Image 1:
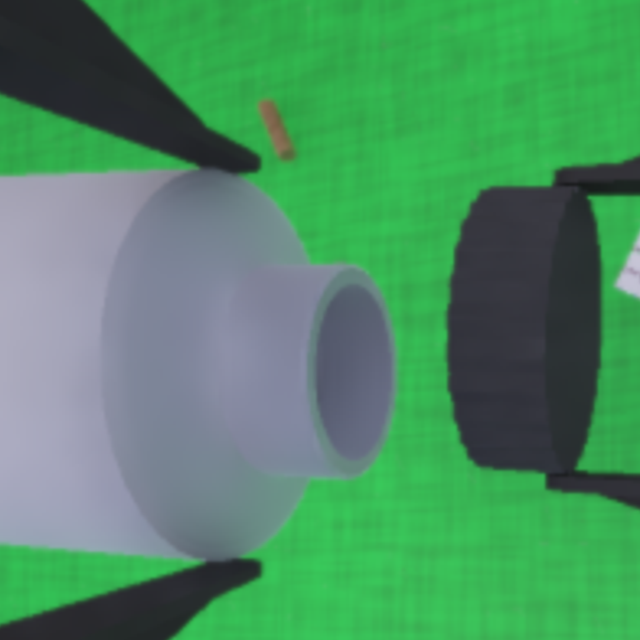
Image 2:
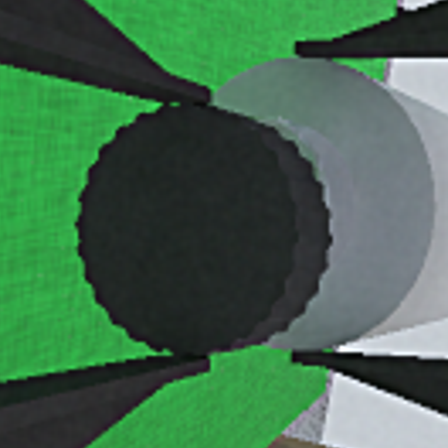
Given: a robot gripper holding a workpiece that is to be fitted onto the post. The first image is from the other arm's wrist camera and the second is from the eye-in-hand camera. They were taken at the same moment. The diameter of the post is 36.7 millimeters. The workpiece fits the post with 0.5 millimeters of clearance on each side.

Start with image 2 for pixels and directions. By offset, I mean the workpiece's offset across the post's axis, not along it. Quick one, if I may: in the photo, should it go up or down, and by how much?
Up, 7 mm
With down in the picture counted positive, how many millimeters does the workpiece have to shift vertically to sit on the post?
-7 mm
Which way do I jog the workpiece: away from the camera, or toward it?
away
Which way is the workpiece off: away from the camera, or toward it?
toward
